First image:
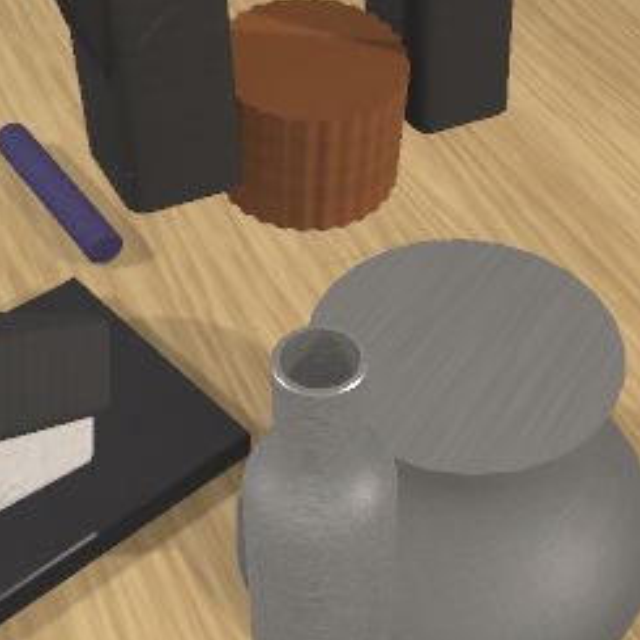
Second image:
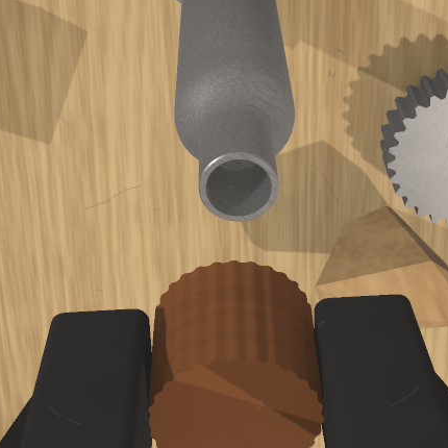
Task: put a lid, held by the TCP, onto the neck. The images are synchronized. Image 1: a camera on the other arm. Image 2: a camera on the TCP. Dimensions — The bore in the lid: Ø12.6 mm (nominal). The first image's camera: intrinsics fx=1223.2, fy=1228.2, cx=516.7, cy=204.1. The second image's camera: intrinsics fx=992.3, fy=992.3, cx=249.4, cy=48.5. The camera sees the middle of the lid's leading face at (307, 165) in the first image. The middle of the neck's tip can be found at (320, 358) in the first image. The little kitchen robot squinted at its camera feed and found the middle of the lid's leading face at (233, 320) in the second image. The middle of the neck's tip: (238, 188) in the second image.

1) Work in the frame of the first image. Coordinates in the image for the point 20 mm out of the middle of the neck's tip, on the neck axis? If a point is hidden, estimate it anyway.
(319, 229)
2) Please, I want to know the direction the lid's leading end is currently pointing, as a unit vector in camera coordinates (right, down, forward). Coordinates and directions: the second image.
[-0.03, -0.50, 0.86]
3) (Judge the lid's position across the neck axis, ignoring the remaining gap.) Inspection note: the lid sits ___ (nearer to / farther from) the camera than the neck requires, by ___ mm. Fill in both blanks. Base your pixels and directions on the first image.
Nearer to, 0.7 mm
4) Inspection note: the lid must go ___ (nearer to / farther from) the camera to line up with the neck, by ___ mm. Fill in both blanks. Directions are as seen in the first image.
Farther from, 0.7 mm
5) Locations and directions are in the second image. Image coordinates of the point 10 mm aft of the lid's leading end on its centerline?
(235, 388)
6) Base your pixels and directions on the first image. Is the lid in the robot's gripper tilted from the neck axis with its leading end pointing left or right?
left
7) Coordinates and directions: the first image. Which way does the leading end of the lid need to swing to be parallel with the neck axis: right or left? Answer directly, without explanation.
right
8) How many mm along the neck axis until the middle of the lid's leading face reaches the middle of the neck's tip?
29.2 mm
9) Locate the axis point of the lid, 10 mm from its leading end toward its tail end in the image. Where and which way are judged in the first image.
(310, 91)
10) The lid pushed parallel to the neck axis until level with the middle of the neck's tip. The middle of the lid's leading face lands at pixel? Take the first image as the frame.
(309, 362)
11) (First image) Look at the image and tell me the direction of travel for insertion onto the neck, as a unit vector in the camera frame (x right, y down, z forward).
[-0.10, 0.77, 0.63]
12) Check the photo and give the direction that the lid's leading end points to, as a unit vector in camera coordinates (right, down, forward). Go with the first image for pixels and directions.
[-0.15, 0.70, 0.70]
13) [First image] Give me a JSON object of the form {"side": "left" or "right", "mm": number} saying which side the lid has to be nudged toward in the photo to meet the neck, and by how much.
{"side": "right", "mm": 1.3}
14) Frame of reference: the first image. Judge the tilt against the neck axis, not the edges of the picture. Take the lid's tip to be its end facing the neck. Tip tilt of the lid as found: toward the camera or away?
As found, the tip is tilted 6° away from the camera.
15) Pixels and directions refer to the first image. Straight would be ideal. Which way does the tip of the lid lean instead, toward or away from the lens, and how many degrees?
Away from the lens, 6°
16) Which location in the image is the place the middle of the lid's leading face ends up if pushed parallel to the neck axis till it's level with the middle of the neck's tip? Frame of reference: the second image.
(228, 189)
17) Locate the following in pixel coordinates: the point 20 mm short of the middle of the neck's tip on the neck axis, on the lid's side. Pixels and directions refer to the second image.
(243, 271)
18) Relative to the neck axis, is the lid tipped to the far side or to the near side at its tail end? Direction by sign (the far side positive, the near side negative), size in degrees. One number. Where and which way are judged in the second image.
7
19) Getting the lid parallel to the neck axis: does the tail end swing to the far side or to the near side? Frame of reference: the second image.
near side
